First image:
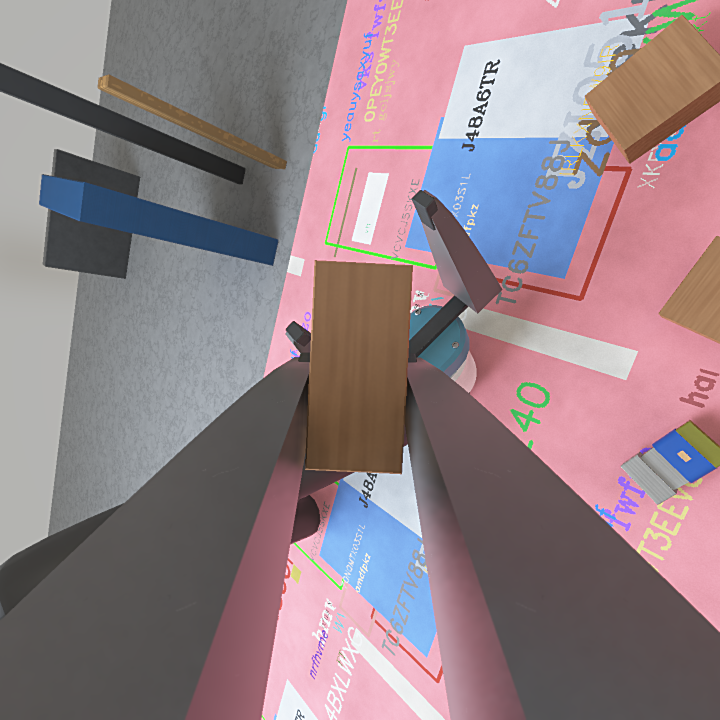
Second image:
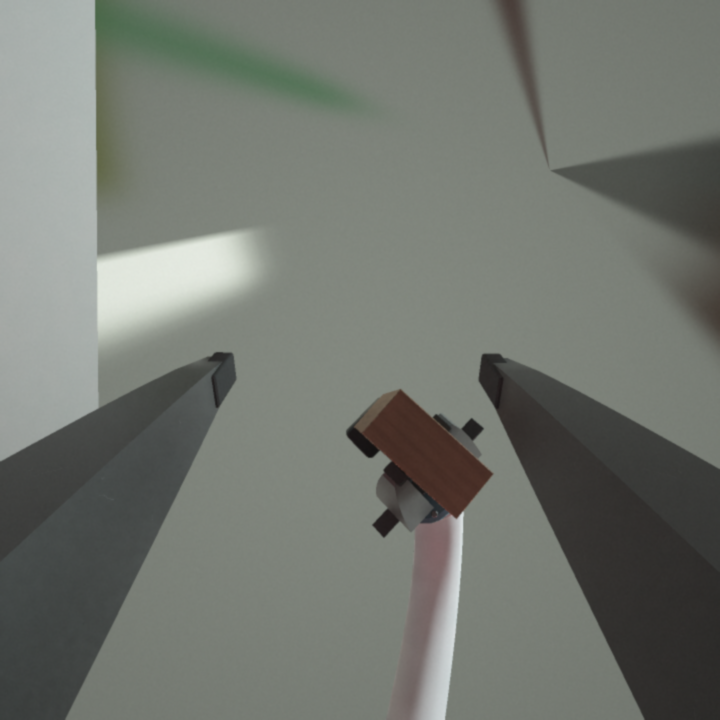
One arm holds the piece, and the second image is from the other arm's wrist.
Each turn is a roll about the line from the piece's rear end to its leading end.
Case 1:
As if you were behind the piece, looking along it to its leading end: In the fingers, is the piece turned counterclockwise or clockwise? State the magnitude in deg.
3 degrees clockwise
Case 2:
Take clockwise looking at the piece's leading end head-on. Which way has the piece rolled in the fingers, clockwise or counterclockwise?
counterclockwise
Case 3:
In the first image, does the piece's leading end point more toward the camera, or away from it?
away
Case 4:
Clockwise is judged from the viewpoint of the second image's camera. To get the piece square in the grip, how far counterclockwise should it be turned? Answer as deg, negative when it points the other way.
-3
